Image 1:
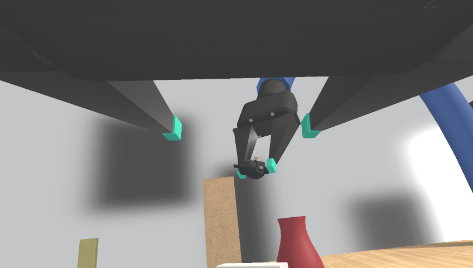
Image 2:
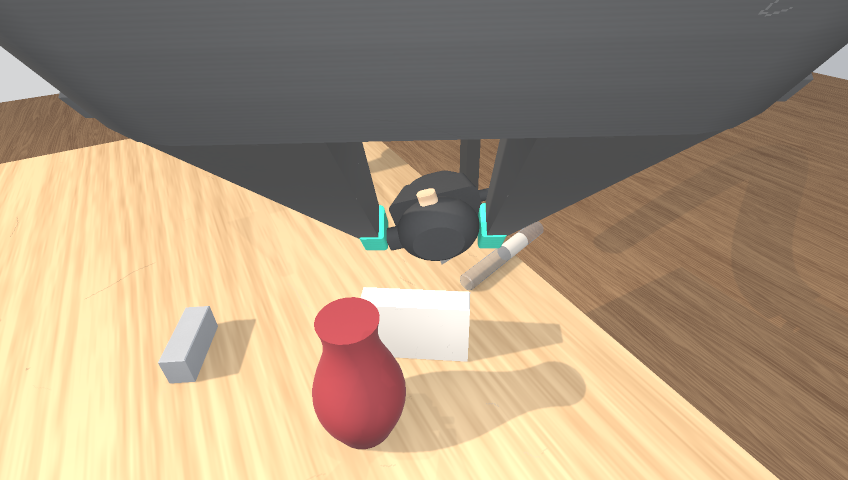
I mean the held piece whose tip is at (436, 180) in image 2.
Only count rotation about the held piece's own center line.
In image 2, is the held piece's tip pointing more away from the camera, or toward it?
Away
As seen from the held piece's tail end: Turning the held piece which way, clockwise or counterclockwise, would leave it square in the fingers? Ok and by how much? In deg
Clockwise, 15 degrees
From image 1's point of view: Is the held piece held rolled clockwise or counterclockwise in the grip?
Clockwise
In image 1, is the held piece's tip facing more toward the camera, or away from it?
Toward
